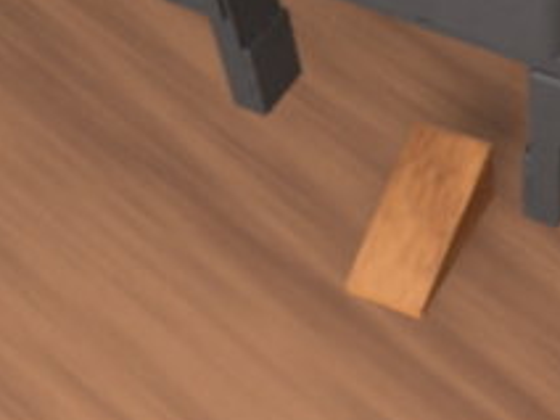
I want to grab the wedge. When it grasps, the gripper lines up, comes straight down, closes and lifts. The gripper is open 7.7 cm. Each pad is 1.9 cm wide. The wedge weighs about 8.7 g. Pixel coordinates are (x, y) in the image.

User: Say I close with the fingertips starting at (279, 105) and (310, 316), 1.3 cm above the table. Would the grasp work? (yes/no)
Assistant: no
